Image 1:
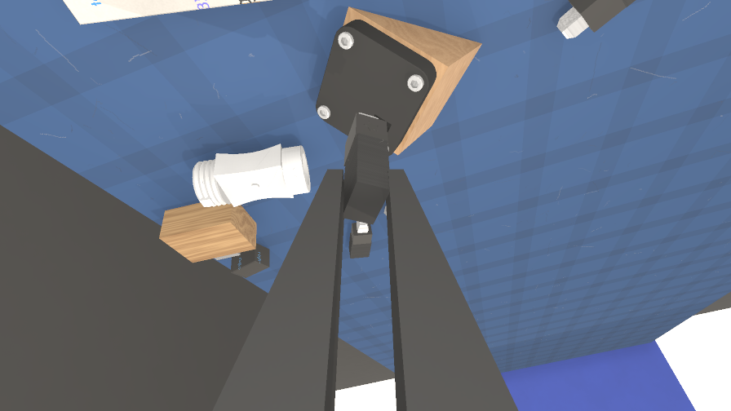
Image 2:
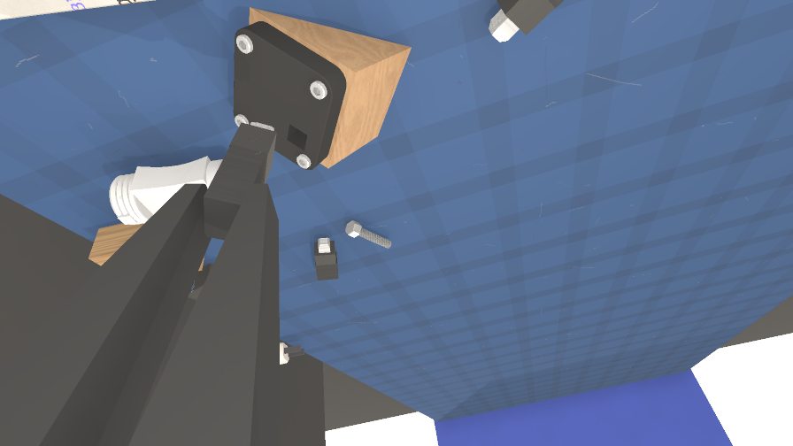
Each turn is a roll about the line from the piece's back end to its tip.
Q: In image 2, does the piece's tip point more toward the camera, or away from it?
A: away
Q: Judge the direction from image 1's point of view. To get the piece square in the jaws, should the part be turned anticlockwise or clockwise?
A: anticlockwise
